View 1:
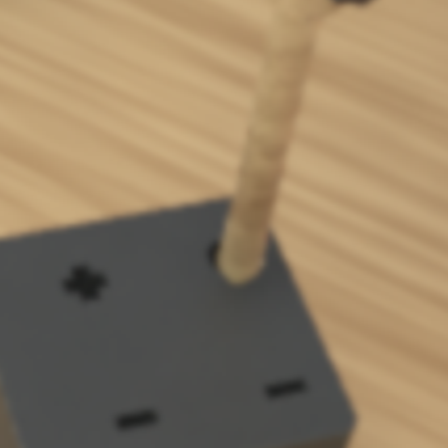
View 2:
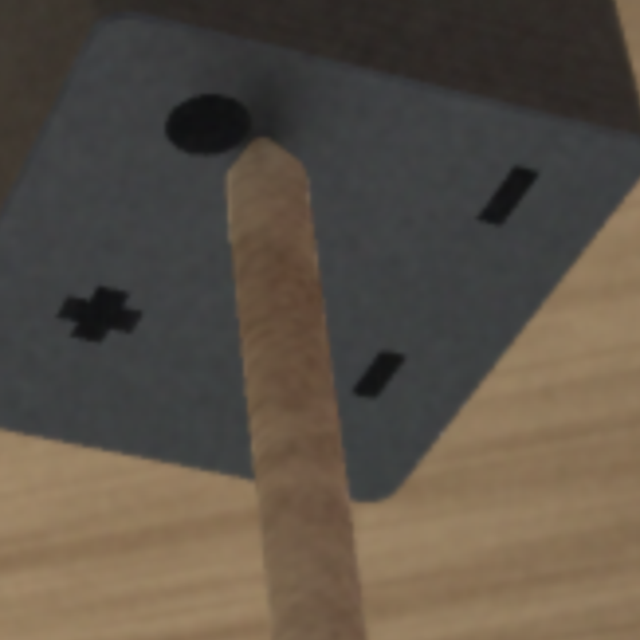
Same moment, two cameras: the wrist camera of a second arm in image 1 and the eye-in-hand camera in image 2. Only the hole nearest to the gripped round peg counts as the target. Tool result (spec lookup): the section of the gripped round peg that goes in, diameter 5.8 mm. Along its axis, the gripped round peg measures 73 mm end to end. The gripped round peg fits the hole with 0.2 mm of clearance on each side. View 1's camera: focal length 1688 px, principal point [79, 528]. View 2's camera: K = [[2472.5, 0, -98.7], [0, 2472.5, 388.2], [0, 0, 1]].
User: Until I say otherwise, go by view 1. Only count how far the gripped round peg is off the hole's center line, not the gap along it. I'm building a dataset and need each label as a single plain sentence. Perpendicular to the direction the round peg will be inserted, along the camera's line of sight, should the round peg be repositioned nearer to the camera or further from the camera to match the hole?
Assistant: It should be repositioned further from the camera.
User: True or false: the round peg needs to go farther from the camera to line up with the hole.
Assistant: True
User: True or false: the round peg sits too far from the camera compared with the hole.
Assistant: False
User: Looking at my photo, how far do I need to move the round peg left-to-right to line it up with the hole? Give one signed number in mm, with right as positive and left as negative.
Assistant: -1.7 mm
